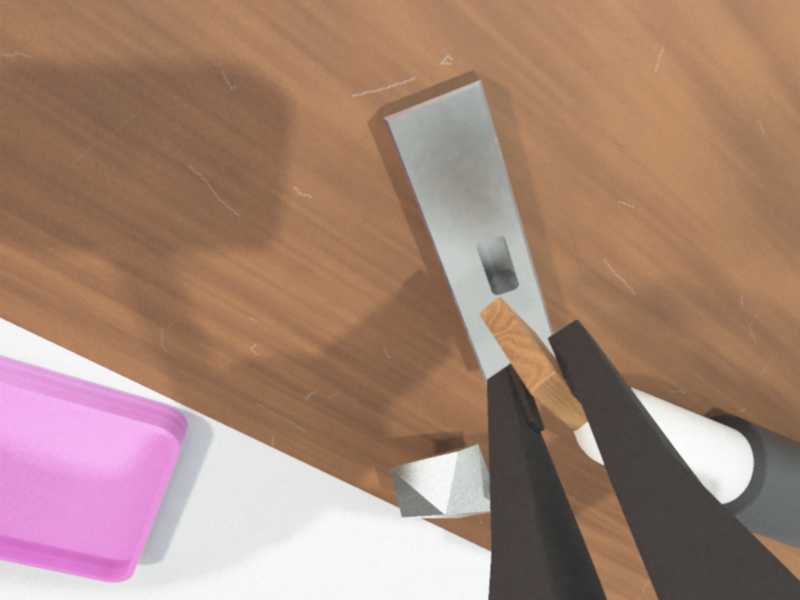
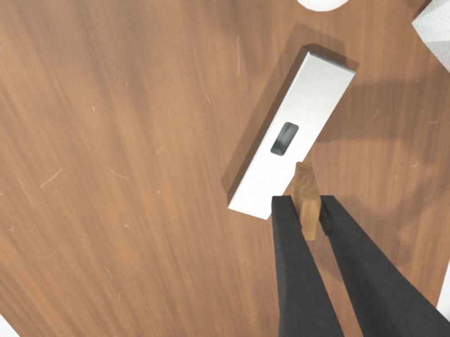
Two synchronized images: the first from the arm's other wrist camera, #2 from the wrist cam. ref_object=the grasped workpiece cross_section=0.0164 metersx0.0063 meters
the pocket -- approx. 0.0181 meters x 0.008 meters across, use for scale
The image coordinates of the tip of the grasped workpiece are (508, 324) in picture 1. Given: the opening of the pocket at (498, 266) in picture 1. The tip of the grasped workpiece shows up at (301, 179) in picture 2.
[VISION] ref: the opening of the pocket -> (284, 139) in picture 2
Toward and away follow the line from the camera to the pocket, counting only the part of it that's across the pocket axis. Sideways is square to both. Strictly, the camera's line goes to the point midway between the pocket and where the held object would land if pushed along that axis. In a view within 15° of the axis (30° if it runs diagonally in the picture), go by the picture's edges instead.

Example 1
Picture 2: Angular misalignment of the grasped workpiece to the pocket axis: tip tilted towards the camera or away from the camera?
Away

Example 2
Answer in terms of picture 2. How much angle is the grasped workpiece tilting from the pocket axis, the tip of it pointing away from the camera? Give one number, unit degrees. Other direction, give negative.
8.3

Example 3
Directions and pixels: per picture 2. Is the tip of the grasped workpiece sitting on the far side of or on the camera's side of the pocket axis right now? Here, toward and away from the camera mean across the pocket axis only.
Far side

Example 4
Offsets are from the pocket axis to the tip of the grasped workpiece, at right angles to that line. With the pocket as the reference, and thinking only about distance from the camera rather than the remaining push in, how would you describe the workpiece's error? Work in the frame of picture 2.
Further from the camera than the target

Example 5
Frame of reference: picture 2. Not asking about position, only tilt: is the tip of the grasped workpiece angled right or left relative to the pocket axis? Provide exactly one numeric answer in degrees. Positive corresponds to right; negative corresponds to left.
6.1

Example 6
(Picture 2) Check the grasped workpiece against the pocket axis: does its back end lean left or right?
Left

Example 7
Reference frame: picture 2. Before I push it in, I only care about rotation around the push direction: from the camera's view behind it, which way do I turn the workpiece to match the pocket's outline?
Clockwise

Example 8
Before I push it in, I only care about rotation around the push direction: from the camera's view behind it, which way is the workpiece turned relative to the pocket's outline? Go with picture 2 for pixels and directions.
Counterclockwise
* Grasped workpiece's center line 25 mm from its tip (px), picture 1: (555, 390)
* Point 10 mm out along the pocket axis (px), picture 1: (505, 284)
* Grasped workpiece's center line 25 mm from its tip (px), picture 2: (307, 213)
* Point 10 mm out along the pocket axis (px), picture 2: (288, 149)
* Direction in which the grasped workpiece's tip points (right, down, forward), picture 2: [0.12, -0.45, 0.89]
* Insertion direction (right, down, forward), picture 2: [-0.04, -0.52, 0.85]
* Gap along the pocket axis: 0.0299 m
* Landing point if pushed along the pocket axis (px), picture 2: (286, 145)
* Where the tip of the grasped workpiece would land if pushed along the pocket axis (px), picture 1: (487, 262)

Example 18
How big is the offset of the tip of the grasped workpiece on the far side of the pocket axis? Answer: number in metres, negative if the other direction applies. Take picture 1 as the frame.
-0.0024

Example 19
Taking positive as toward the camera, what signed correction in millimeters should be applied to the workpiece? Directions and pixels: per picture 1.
-2.4 mm
